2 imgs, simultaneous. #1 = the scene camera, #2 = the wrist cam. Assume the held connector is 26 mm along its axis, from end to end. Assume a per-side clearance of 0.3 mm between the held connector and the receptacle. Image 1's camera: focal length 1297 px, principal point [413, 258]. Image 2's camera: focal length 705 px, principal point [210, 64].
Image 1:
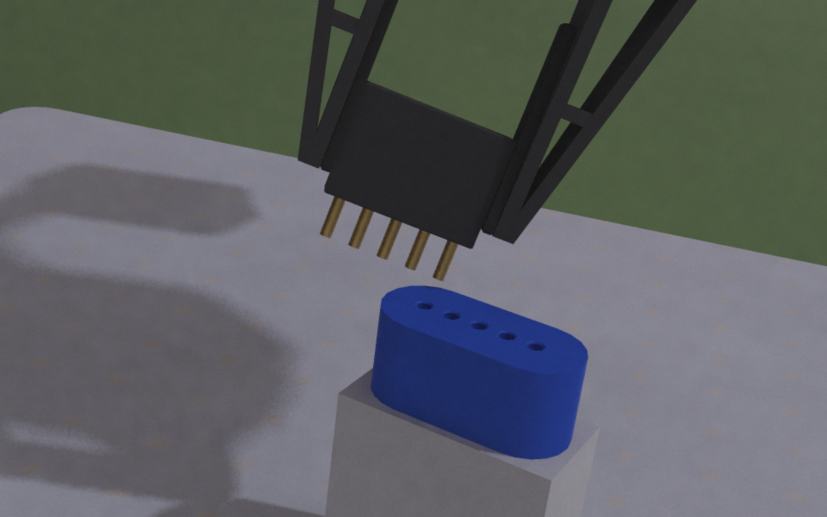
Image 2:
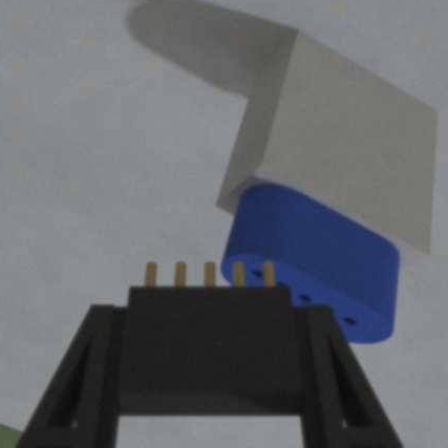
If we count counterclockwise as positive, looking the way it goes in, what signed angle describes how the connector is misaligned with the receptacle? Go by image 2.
29.2°
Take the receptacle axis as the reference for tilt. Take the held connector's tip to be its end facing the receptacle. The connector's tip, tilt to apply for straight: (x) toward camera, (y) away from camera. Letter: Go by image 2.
x
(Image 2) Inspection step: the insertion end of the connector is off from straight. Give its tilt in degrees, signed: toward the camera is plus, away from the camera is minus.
-16.2°
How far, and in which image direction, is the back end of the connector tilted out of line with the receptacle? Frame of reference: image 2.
13.6° to the right
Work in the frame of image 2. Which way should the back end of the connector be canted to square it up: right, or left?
It should be canted left.
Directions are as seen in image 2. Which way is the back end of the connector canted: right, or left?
It's canted right.
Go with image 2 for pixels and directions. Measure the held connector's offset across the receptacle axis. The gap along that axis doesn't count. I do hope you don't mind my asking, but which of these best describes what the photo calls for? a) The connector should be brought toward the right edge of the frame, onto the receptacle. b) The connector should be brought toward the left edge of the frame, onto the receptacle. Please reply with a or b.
a
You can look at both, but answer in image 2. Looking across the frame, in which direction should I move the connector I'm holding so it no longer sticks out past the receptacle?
To the right.
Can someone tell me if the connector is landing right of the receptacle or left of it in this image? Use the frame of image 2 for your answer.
It's landing left of it.
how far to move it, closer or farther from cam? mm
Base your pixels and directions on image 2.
farther, 10.7 mm
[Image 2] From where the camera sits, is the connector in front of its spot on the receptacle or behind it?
in front
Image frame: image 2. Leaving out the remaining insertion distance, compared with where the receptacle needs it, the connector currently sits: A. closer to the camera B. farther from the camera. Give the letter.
A
